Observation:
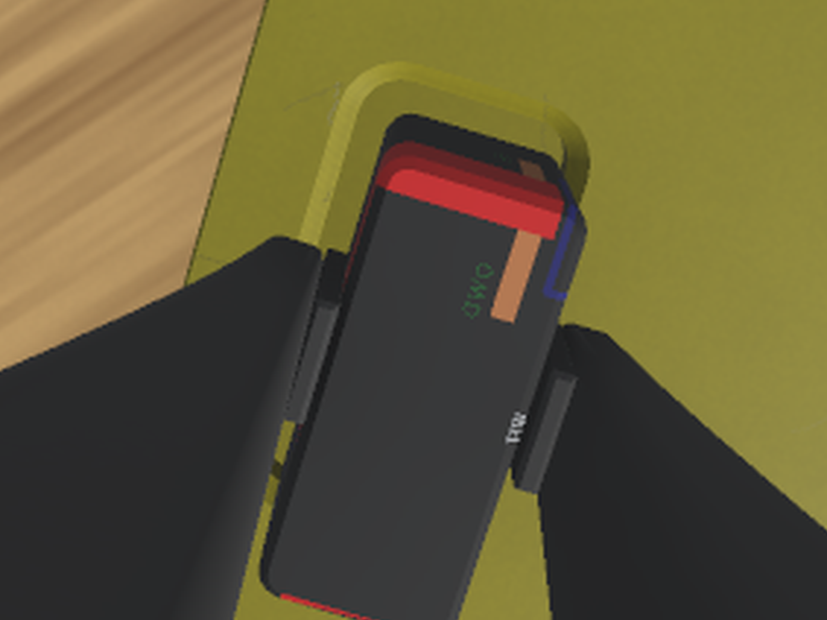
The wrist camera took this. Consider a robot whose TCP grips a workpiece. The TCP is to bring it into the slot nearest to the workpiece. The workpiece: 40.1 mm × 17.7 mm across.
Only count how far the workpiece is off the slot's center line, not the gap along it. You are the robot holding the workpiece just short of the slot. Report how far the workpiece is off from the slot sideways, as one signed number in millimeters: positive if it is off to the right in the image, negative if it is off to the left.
+1.0 mm
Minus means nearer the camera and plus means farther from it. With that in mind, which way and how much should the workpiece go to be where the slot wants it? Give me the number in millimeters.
-0.9 mm
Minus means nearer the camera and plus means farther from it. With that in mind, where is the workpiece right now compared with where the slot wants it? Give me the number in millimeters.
+0.9 mm
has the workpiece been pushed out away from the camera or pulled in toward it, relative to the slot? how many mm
pushed out away from the camera, 0.9 mm
